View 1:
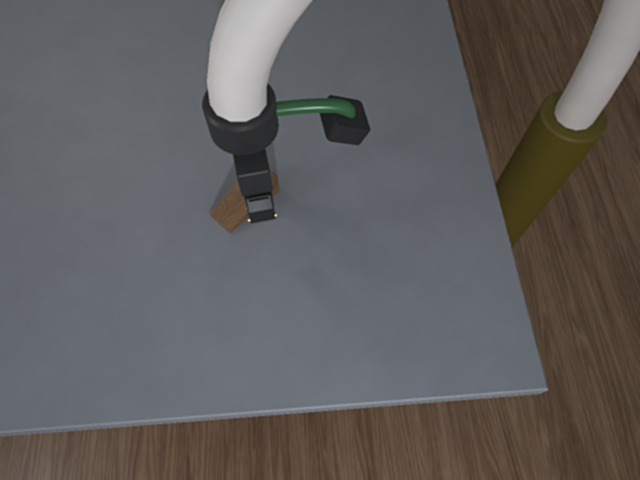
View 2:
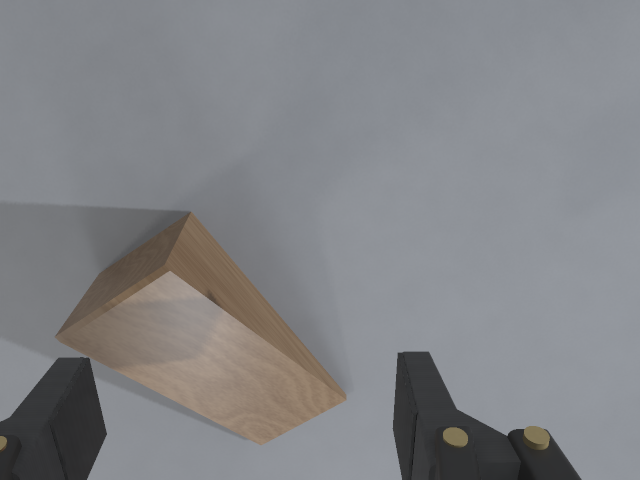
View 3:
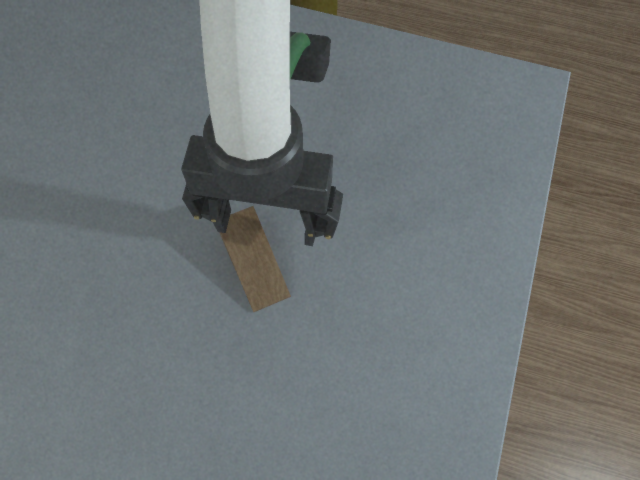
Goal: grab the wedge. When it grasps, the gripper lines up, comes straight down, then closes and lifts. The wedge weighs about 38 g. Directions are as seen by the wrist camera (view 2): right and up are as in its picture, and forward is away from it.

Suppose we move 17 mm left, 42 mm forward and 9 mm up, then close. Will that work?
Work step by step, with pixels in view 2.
Open fingertips: [98, 330] and [324, 326]
Their height above the table: 8 mm
Way in: clear.
The fingers overlap it by 24 mm from their tips.
Width at the pads: 59 mm
Once gripped, the pads press on it head-on.
Weight: about 38 g
Center of mass: [201, 333], 3 mm horizontally from the middle of where it's gripped
The pads can hold that.
Answer: Yes.

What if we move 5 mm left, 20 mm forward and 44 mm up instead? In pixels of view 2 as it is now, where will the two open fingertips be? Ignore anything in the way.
[110, 218] and [367, 215]

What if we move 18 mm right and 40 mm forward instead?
[207, 360] and [435, 356]
